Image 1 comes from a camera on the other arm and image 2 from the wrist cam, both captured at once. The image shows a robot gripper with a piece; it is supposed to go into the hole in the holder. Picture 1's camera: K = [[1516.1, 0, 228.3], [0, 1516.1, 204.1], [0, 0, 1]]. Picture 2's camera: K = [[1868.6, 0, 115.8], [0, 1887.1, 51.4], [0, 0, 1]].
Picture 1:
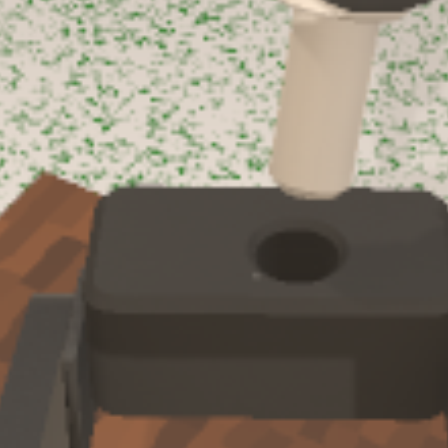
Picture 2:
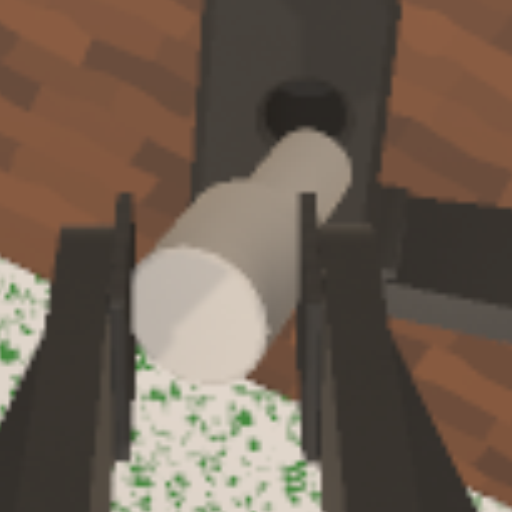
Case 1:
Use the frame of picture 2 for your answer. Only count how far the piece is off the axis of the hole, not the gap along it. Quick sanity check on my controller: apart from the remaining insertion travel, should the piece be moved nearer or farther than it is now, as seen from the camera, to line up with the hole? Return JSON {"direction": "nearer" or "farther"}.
{"direction": "farther"}

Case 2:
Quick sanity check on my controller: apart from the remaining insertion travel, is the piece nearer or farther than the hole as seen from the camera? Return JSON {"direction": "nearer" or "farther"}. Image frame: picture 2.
{"direction": "nearer"}

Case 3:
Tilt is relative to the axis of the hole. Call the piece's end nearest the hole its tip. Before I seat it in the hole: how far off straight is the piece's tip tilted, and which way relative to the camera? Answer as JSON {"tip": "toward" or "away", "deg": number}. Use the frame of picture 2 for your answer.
{"tip": "away", "deg": 10}

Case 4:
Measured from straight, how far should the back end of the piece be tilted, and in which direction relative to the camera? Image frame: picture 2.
10°, away from the camera

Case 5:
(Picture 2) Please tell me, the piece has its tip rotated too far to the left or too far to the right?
Too far to the right.

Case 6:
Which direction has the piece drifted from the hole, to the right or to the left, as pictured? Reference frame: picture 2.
It has drifted to the right.

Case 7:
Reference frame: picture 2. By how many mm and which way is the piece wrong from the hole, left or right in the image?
1.3 mm right

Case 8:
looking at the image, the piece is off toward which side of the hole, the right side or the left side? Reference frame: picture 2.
the right side
